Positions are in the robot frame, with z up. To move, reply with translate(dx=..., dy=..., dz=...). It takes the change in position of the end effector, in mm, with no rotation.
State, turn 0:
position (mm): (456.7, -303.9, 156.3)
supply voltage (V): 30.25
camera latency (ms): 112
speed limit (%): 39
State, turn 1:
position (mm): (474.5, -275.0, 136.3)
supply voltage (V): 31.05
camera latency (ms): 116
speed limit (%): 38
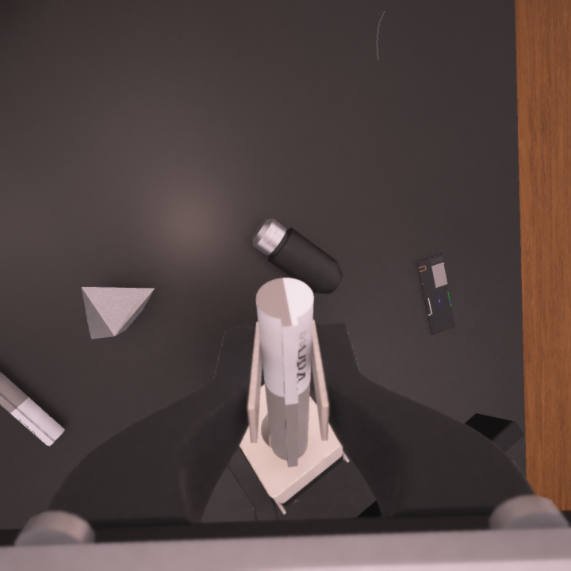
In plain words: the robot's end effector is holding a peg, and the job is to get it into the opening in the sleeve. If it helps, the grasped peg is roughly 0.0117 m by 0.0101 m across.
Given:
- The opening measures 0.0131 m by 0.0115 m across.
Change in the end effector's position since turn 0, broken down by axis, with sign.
(17.8, 28.9, -20.0)
